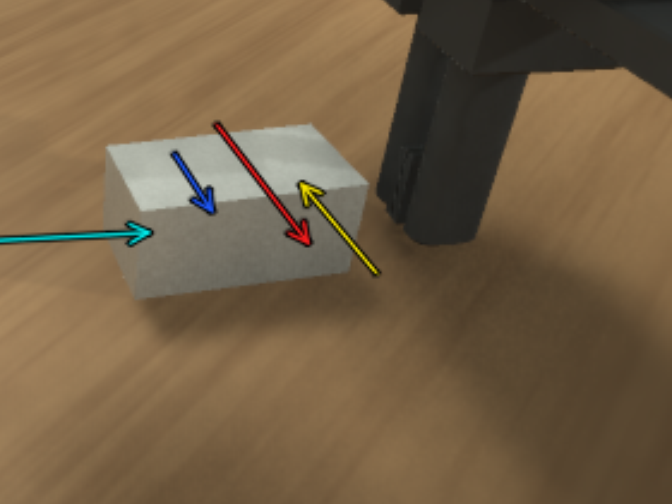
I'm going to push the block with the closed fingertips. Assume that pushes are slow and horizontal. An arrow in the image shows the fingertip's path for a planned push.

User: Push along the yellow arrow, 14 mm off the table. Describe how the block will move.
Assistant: It slides, and turns counterclockwise by about 40° (seen from above).
